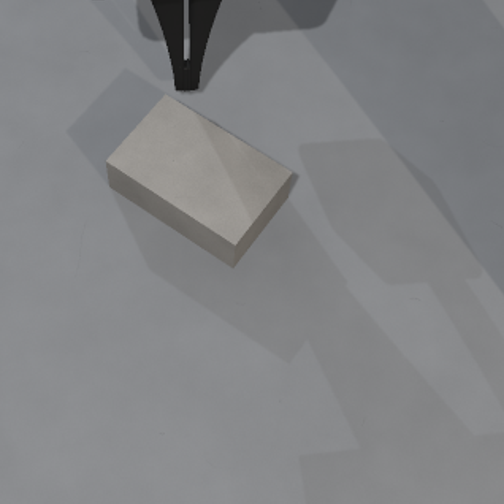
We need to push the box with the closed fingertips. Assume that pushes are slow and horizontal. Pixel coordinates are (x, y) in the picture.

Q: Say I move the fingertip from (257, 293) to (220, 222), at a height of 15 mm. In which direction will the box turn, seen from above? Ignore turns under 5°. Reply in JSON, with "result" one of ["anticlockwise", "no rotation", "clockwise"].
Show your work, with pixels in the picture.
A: In the picture, it goes mostly up.
The center of mass is at (198, 179).
The push's line passes through the center of mass.
Pushing up, through the center of mass, slides it with almost no turn.
Answer: {"result": "no rotation"}
